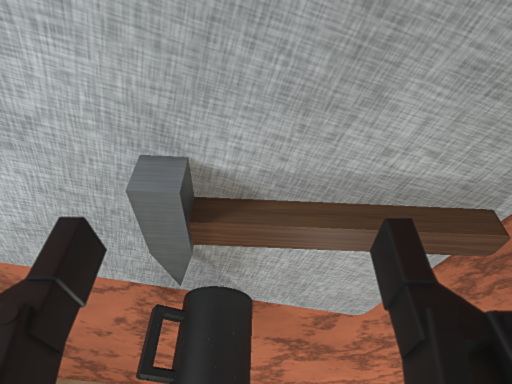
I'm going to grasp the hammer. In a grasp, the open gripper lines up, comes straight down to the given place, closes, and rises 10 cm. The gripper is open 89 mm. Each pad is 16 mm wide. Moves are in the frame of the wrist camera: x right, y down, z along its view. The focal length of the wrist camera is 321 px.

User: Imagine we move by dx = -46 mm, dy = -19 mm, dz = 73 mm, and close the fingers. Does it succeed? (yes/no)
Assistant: yes

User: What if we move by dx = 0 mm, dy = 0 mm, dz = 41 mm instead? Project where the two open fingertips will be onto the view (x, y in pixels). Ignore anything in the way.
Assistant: [142, 222] and [341, 222]

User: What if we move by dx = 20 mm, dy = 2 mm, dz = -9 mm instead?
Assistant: [150, 243] and [458, 245]
